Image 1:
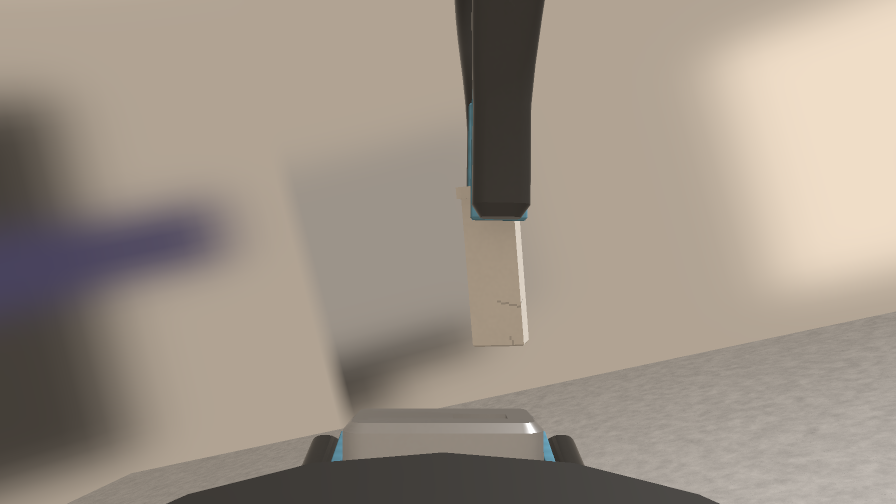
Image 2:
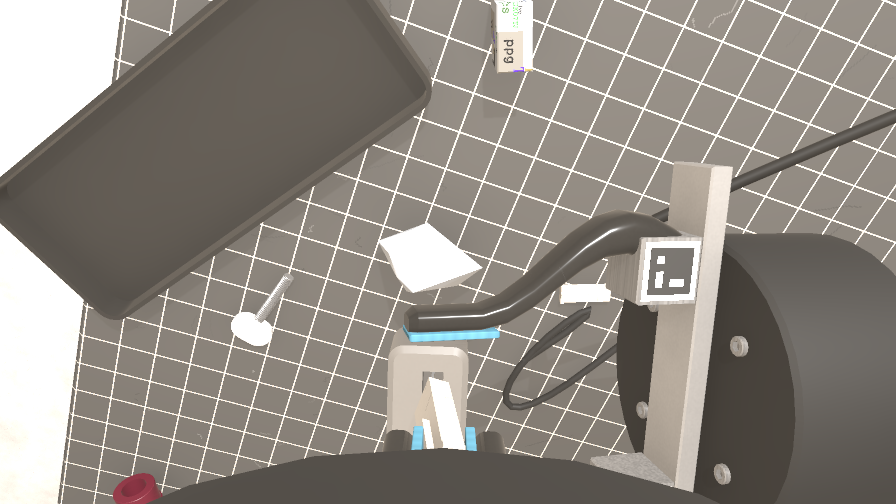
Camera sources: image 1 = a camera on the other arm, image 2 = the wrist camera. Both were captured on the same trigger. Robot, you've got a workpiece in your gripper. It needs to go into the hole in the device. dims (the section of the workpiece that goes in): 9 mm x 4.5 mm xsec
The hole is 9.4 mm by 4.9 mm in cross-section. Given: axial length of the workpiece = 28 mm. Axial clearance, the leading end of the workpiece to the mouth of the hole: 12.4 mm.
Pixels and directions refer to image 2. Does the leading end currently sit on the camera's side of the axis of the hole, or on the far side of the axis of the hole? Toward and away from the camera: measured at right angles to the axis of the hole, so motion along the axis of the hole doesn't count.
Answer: Camera's side

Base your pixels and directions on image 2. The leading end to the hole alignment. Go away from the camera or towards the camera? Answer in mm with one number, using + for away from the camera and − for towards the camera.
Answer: 3.8

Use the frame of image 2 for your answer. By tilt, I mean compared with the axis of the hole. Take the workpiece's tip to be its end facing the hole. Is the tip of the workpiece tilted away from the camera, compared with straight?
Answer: No

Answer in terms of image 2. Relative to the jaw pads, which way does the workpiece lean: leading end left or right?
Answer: Left

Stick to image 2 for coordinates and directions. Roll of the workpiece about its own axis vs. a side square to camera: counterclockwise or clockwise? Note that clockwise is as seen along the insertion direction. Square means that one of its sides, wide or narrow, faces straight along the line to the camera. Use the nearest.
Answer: Clockwise

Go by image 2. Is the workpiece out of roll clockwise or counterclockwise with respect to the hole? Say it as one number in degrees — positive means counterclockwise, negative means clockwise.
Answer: -18

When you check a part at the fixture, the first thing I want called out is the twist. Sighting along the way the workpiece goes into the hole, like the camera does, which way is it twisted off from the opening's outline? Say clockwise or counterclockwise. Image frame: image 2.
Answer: clockwise

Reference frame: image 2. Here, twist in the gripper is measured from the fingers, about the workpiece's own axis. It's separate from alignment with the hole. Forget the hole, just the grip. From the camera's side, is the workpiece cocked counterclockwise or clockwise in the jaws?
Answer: clockwise
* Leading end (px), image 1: (501, 344)
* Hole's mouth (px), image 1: (479, 416)
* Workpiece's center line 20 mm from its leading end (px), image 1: (492, 230)
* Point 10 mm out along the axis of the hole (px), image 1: (479, 358)
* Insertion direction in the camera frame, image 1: [0.00, 1.00, -0.07]
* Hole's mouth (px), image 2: (432, 390)
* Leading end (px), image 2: (431, 397)
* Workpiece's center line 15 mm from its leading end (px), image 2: (438, 434)
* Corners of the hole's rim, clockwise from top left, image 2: (422, 371), (443, 372), (442, 409), (421, 409)
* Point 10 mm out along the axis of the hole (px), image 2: (431, 409)
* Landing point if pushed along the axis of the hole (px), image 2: (432, 375)
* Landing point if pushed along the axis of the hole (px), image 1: (501, 416)
